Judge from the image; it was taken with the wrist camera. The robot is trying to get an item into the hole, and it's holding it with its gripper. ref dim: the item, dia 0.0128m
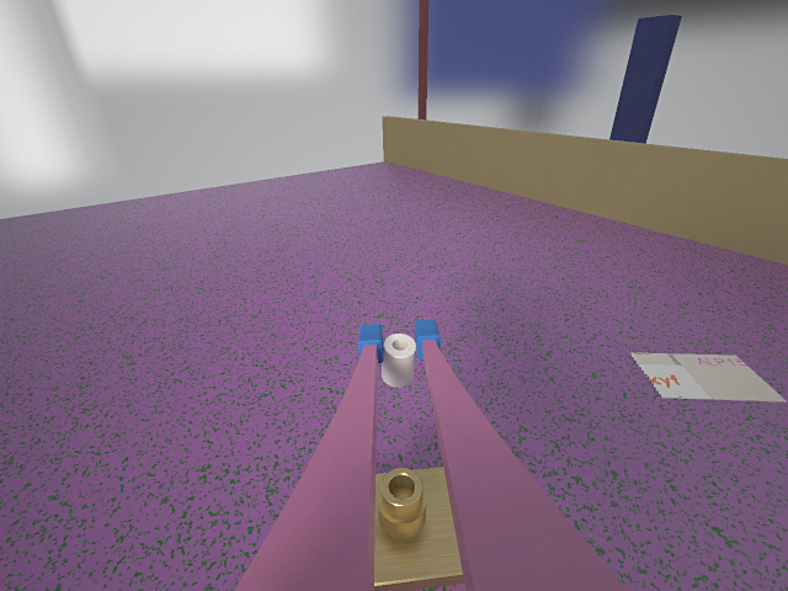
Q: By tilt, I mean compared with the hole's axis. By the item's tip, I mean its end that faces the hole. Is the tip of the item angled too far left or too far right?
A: Too far left
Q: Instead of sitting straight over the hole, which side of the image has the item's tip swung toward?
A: Left
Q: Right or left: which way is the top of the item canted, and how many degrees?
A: Right, 4 degrees
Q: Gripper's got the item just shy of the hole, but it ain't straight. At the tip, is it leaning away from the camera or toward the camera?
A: Away
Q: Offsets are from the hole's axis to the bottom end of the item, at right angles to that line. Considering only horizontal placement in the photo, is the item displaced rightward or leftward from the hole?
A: It's displaced leftward.
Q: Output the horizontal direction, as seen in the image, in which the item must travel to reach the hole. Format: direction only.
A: right
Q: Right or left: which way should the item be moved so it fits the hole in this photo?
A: right
